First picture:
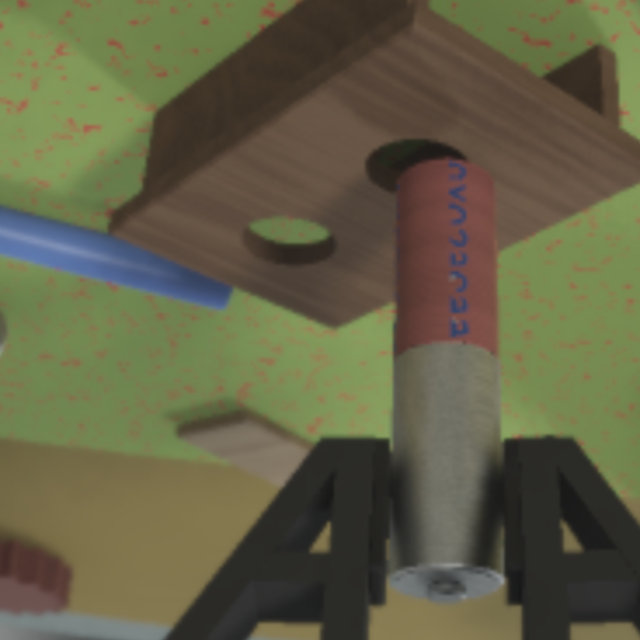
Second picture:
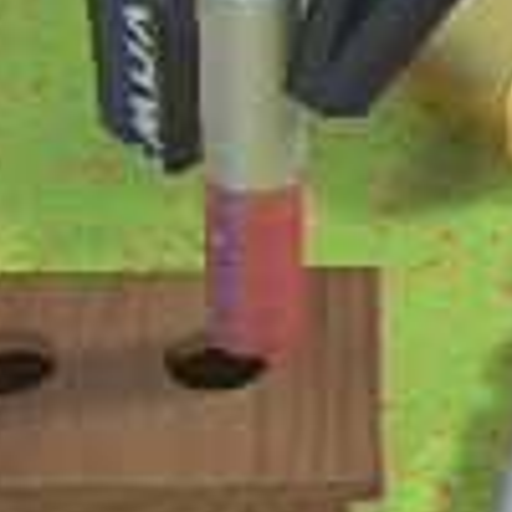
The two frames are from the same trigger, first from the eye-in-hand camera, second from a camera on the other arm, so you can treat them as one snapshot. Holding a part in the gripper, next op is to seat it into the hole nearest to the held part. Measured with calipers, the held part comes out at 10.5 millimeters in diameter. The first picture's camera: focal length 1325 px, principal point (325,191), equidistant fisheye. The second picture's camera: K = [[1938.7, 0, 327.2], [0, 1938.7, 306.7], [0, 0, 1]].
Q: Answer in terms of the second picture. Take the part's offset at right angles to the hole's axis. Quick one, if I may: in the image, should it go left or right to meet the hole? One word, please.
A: left

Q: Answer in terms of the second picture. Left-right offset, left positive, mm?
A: -4 mm

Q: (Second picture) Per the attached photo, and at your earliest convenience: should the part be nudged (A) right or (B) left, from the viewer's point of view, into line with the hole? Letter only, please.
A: B

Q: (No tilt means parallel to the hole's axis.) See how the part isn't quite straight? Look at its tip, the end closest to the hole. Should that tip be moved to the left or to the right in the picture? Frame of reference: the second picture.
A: Right

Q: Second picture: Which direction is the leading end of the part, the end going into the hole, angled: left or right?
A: left

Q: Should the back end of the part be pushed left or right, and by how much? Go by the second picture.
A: Left, 3°
